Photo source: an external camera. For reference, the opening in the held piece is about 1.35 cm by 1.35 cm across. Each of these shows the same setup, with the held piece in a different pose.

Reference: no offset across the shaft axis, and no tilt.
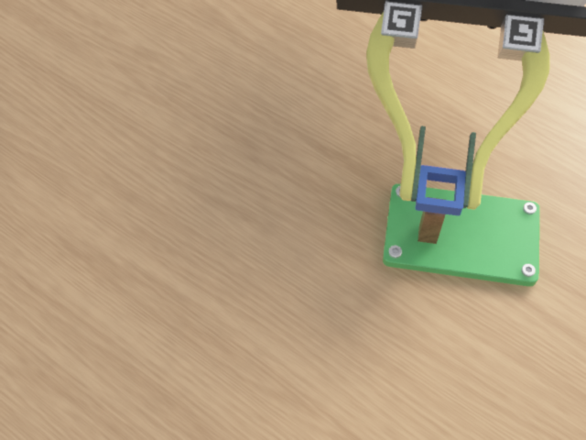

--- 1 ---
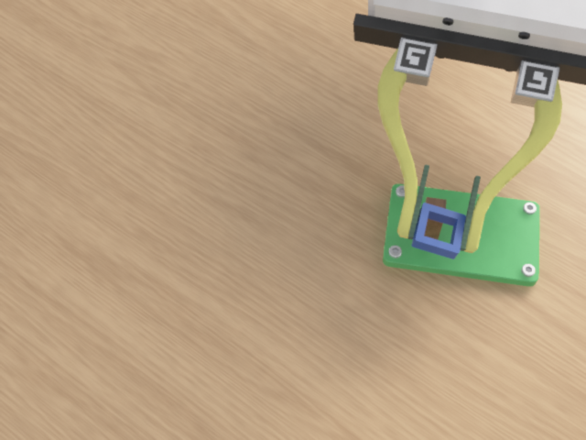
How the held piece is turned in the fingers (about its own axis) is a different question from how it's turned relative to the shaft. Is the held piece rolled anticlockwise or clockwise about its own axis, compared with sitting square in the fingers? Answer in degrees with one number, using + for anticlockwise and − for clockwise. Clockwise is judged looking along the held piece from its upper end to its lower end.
0
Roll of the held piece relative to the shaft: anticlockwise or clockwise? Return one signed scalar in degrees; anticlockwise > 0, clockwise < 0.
-6
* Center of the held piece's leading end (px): (436, 234)

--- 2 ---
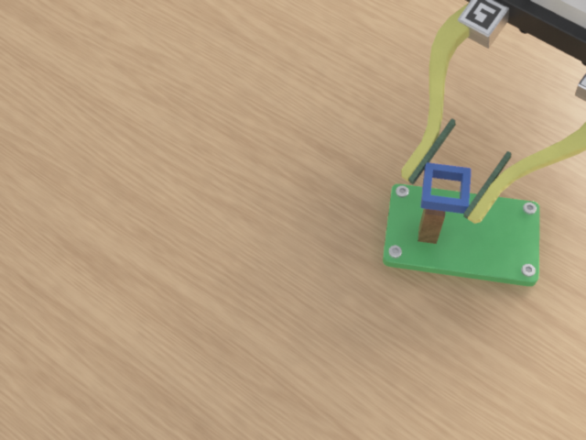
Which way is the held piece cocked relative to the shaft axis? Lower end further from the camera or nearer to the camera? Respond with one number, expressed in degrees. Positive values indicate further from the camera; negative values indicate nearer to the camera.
0
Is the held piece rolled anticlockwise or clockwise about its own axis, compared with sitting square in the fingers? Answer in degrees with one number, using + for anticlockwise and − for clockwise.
29
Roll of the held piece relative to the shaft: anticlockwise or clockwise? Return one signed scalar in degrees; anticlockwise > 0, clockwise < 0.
0
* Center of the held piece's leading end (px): (444, 192)

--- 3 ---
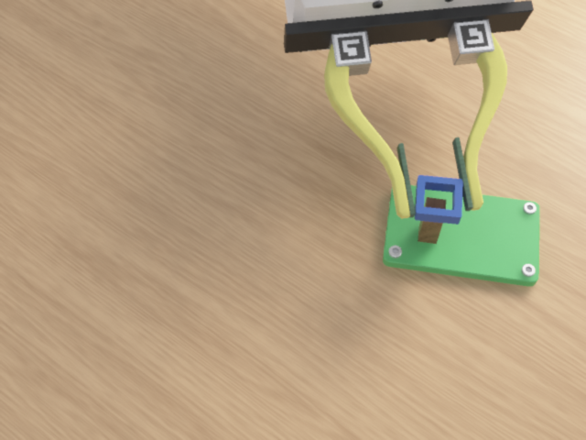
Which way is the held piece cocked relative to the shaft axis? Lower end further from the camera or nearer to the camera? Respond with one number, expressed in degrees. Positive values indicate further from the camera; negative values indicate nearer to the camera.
0
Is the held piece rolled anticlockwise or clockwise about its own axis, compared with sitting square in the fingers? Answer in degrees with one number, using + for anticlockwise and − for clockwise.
-15
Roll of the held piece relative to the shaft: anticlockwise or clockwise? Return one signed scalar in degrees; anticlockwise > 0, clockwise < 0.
2
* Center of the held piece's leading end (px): (437, 203)

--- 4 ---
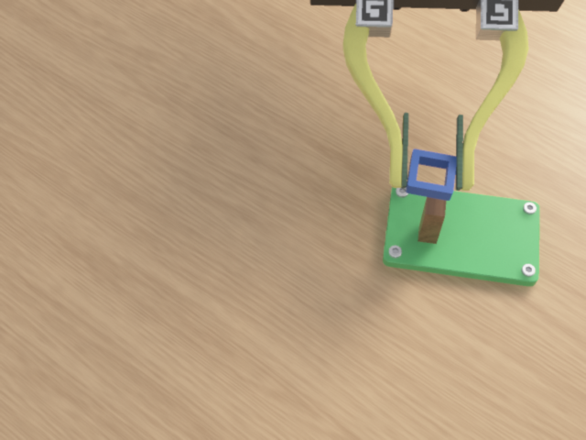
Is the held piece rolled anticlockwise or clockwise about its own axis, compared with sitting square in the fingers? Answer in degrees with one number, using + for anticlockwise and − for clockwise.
-7
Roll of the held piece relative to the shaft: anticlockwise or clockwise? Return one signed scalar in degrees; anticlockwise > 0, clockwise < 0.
-2
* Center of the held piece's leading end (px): (430, 178)

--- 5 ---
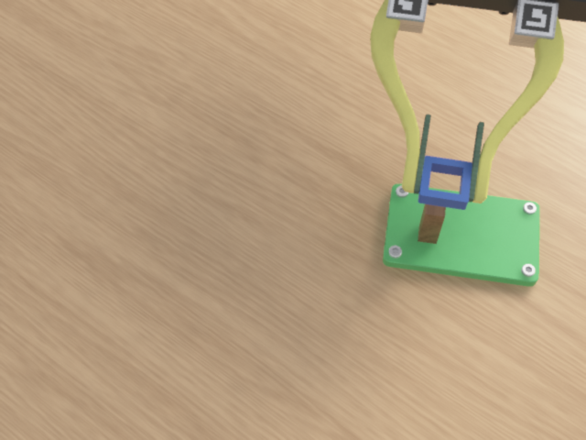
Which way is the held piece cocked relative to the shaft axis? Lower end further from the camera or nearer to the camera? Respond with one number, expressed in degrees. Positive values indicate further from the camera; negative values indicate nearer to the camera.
0
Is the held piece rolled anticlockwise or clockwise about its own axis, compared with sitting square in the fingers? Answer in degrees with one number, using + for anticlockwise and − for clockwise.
0
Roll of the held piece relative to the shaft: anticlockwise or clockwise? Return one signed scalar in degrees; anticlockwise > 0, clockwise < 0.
-1
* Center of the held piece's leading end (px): (443, 186)

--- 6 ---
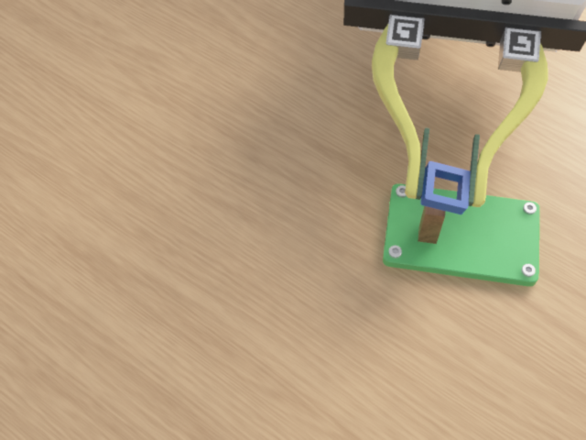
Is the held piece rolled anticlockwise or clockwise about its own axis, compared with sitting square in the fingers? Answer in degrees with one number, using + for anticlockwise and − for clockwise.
0
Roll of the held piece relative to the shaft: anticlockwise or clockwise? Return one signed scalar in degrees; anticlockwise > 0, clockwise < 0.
0
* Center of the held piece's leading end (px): (443, 191)
